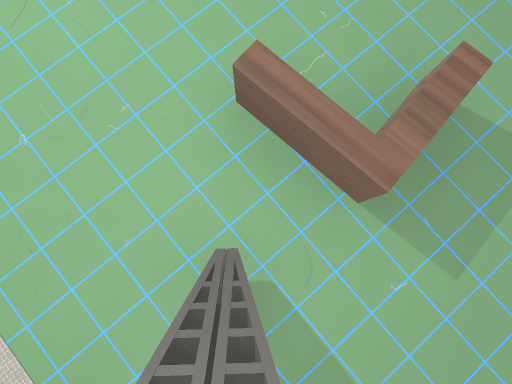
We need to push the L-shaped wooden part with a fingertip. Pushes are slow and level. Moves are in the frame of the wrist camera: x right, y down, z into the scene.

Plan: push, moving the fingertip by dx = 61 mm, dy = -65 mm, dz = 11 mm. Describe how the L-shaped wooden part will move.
It slides along with almost no turn.

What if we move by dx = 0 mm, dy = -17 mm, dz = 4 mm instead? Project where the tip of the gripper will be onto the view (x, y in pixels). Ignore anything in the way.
[228, 221]

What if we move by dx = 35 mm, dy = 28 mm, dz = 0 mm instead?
[309, 326]
